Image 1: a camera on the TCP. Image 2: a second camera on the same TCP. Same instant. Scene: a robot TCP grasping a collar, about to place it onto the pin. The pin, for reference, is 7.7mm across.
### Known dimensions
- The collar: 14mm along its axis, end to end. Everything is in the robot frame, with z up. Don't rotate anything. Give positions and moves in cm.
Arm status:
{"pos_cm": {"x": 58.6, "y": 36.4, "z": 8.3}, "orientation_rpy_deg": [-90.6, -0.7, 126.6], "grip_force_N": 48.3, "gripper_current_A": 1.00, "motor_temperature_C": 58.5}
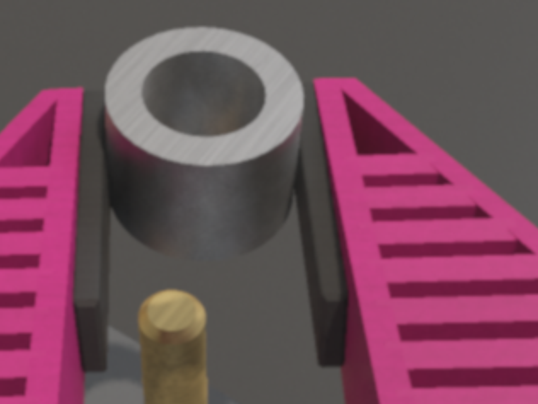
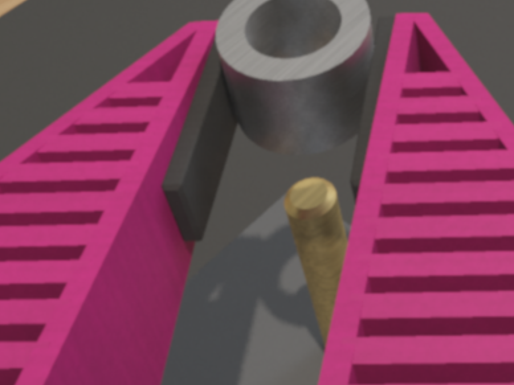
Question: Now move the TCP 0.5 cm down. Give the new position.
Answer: {"x": 58.6, "y": 36.4, "z": 7.8}

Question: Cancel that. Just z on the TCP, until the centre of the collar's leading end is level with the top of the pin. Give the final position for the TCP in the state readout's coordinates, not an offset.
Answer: {"x": 58.6, "y": 36.4, "z": 6.3}
